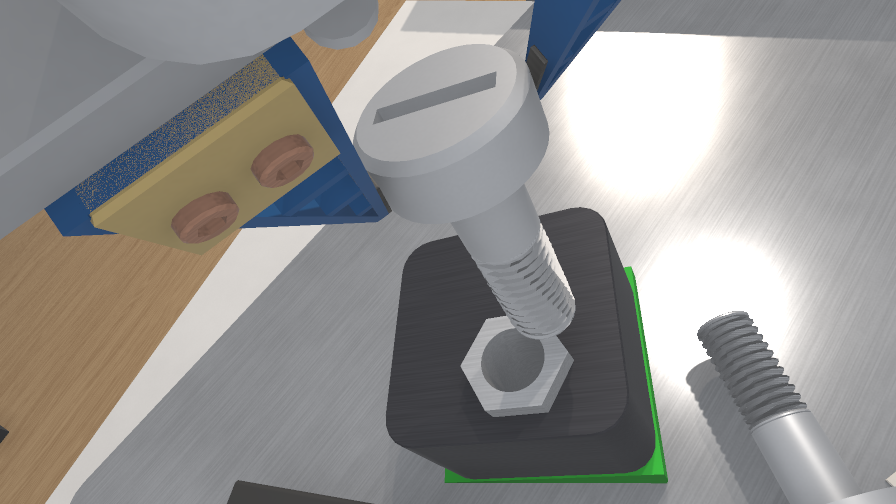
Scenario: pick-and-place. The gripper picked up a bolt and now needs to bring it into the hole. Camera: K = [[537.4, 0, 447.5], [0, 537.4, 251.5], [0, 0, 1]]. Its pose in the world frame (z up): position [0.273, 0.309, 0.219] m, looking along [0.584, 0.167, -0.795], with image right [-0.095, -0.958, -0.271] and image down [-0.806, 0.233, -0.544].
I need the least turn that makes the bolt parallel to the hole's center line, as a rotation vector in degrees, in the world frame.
[-3, -5, 1]

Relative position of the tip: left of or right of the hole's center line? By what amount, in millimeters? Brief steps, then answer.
Tip at (543, 311), hole at (512, 359)
Gap along the axis ≈ 8.6 mm
Pushed straight in, it lands at (552, 323)
Its miss has a component of 43.5 px right
Scale that way ≈ 3.16 px/mm
Offset = 43.5 / 3.16 = 13.8 mm
Final answer: Right, 13.8 mm

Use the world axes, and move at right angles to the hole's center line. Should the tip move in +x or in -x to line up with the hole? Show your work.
Move right ≈ -13.8 mm, along [-0.09, -0.98, 0.18]
Move down in the image ≈ 9.0 mm, along [-1.00, 0.10, 0.01]
x: -13.8 × -0.09 + 9.0 × -1.0 = -7.8 mm
Final answer: -x

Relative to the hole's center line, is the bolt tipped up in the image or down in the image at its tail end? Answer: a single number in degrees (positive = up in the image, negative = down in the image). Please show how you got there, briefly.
Tip at (543, 311)
50 mm back along its center line: (485, 199)
If it were straight, that would be at (476, 216)
The difference has a component of 15.1 px up in the image
At about 3.35 px/mm, that's 15.1 / 3.35 = 4.5 mm
Its tail end leans asin(4.5 / 50) = 5° that way, so its tip points down in the image
Final answer: 5

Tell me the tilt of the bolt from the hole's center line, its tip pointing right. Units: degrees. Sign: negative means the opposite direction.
-3

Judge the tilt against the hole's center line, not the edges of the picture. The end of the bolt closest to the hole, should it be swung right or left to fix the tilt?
It should be swung right.

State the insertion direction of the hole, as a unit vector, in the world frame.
[-0.03, -0.18, -0.98]

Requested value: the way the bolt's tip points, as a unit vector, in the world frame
[-0.11, -0.12, -0.99]

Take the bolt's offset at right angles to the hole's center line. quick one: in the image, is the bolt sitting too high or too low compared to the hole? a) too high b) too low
a
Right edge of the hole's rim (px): (544, 352)
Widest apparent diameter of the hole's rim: 67 px
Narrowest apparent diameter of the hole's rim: 59 px
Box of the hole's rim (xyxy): [481, 328, 544, 392]
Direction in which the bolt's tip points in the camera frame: [0.40, 0.60, 0.70]
